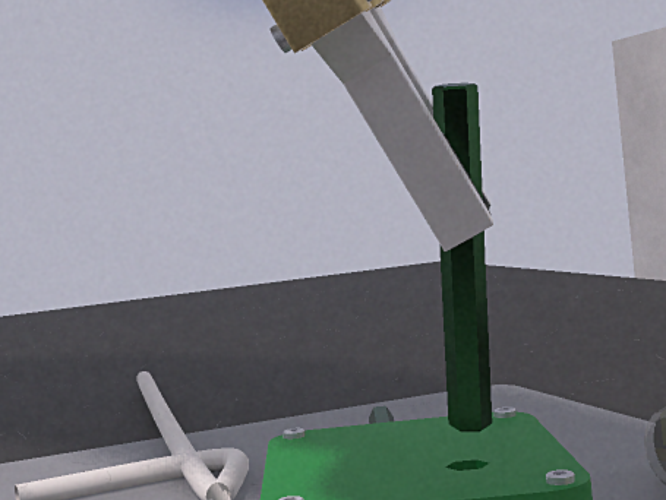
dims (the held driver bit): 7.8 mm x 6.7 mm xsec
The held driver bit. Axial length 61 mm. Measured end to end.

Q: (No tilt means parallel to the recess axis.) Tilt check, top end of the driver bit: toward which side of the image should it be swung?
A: Left
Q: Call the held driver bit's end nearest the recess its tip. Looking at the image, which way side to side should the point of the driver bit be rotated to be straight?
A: Right
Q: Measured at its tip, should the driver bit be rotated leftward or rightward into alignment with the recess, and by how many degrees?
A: Rightward, 3.0°
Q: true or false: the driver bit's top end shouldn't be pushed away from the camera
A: false
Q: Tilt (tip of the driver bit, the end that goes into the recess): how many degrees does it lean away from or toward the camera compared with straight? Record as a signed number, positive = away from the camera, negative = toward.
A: 8.5°
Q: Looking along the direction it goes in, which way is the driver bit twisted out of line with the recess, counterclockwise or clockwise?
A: It's twisted 7.9° clockwise out of line.
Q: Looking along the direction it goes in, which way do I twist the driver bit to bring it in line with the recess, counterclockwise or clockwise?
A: Twist it 7.9° counterclockwise.
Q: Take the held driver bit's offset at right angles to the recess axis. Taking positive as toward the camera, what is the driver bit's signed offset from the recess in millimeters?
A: +3.4 mm
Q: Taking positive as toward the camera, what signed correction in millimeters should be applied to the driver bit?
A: -3.4 mm
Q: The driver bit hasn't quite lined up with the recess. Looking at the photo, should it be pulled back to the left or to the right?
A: It should be pulled back to the left.
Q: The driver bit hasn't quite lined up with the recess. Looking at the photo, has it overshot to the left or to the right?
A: It has overshot to the right.
